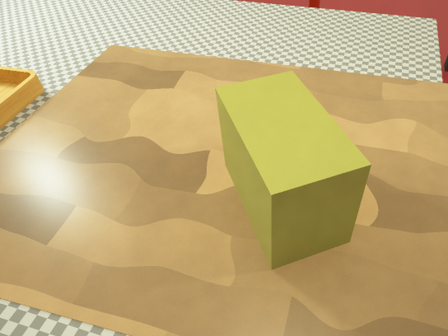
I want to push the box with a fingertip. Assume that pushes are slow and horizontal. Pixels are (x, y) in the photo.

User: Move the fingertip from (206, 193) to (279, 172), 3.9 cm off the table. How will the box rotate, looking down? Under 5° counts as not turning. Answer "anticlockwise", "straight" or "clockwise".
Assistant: straight
